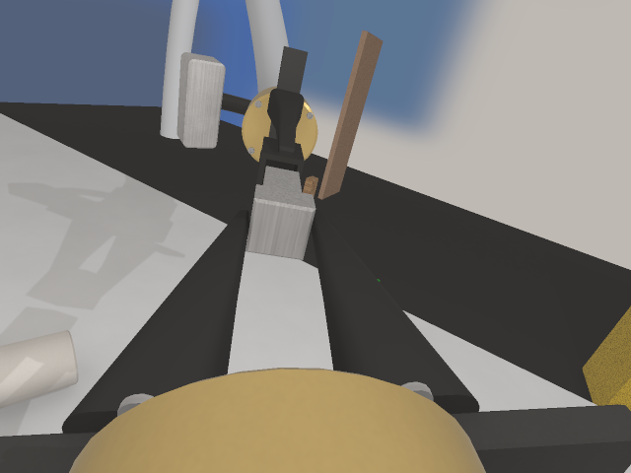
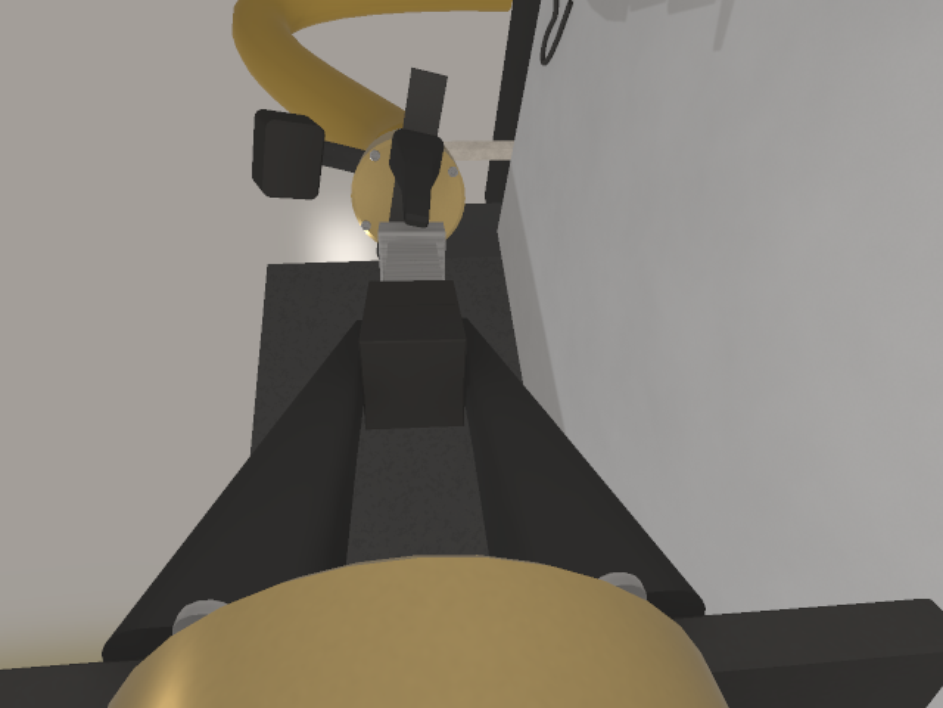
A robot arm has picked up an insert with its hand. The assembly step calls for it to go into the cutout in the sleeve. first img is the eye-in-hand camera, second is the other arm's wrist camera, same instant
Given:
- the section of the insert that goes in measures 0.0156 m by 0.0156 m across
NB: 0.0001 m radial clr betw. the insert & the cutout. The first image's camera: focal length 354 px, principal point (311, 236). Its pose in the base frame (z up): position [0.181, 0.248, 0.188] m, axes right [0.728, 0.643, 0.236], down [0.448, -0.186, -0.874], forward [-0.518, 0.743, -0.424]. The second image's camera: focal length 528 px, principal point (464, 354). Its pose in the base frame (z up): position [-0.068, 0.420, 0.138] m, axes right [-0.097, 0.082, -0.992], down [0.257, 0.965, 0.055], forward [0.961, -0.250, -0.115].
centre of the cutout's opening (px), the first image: (279, 177)
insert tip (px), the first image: (279, 184)
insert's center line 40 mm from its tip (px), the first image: (279, 221)
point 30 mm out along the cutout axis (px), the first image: (279, 200)
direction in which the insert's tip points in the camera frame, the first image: [-0.08, -0.48, 0.87]
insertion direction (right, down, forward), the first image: [-0.09, -0.48, 0.87]
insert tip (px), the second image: (413, 305)
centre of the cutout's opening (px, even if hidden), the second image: (412, 318)
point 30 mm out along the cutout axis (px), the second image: (411, 279)
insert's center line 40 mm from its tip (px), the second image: (412, 259)
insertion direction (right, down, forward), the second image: [0.10, 0.47, -0.88]
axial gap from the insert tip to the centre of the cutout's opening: 0.90 cm
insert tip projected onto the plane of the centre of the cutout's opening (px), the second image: (414, 319)
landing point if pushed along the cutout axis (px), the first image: (279, 178)
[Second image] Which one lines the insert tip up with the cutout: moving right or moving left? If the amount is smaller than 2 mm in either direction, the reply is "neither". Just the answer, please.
neither
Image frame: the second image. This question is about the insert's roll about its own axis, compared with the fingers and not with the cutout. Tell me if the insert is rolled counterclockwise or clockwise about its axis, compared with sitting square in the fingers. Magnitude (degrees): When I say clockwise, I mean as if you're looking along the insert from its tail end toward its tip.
clockwise, 11°
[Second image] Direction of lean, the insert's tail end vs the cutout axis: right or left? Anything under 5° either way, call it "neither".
neither
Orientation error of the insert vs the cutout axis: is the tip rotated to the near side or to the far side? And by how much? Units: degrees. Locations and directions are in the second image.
0°
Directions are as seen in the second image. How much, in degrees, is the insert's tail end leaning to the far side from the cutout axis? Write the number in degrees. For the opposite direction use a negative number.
0
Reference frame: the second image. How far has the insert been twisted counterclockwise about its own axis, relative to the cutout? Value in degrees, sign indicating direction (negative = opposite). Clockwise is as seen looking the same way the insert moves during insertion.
0
